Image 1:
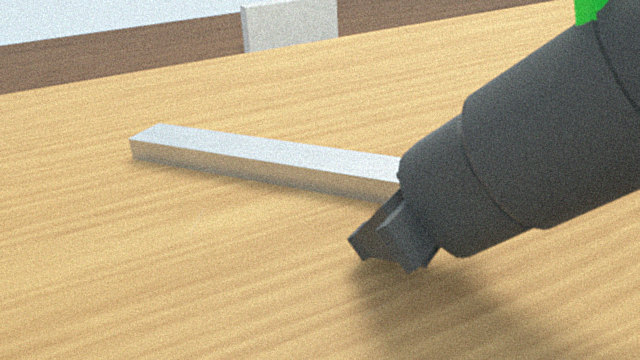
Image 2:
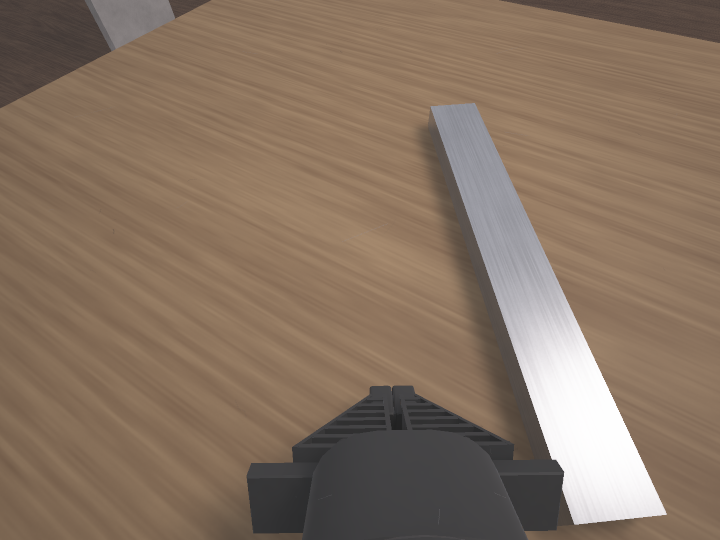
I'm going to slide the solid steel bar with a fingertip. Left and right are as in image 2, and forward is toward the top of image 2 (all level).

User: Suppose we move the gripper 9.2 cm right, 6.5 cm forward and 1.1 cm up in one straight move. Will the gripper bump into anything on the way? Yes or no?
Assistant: Yes

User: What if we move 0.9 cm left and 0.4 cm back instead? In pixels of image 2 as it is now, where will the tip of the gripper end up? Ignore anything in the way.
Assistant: (370, 409)

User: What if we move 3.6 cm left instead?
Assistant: (310, 400)

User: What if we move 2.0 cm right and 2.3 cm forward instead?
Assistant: (431, 349)
